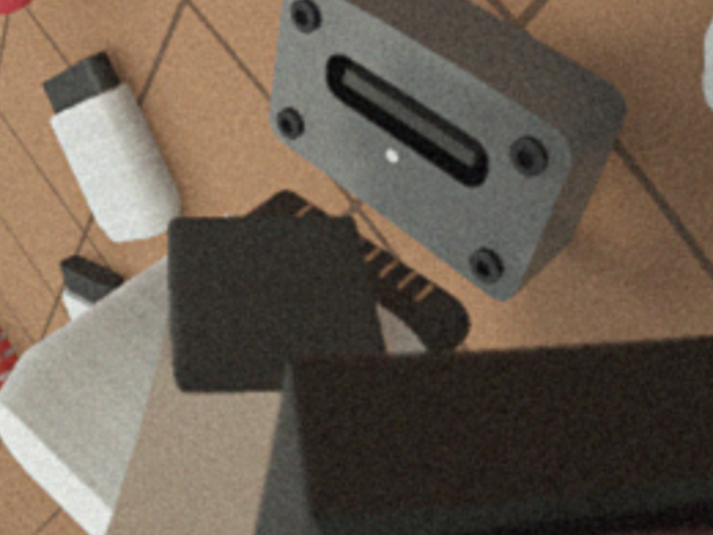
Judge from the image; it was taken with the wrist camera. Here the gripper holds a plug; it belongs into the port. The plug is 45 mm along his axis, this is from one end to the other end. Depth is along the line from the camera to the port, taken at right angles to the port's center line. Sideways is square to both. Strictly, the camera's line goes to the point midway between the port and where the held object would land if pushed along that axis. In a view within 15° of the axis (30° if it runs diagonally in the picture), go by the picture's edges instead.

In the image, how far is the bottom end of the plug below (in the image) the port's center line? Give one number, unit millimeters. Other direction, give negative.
13.3
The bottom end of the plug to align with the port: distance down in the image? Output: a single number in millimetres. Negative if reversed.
-13.3
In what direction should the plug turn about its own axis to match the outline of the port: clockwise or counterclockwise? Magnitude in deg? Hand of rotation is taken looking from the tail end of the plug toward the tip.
clockwise, 1 deg
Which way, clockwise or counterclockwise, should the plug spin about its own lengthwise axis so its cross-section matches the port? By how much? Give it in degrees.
clockwise, 1 deg
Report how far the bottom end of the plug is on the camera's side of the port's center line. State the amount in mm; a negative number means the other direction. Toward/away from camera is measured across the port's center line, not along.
6.5
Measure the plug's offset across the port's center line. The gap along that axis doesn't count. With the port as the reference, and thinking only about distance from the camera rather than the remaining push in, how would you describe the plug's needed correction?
Further from the camera
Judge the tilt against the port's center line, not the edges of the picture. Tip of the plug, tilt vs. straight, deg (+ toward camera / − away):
-2°
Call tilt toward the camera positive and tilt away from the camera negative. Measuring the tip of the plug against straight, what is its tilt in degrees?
-2°
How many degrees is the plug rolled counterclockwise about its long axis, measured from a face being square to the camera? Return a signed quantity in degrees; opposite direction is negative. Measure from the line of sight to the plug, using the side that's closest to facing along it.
25
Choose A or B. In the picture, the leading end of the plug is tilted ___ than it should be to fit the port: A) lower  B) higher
B
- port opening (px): [403, 118]
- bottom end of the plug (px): [368, 263]
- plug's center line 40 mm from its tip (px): [118, 469]
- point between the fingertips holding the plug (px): [252, 304]
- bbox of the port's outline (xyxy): [324, 52, 489, 188]
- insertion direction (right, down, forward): [0.77, -0.43, 0.46]
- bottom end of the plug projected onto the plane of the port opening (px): [482, 179]
